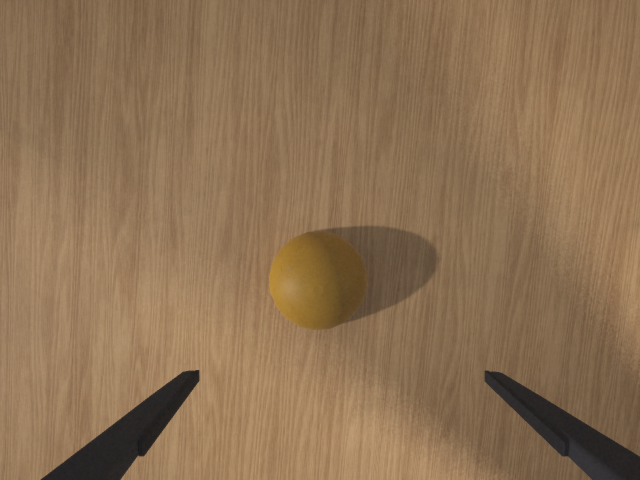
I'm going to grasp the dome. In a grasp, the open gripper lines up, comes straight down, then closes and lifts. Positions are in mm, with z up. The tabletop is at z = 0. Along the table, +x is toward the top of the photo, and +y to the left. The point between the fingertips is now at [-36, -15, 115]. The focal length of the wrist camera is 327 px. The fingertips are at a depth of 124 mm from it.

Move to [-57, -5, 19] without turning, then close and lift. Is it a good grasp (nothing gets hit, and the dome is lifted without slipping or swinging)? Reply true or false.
false
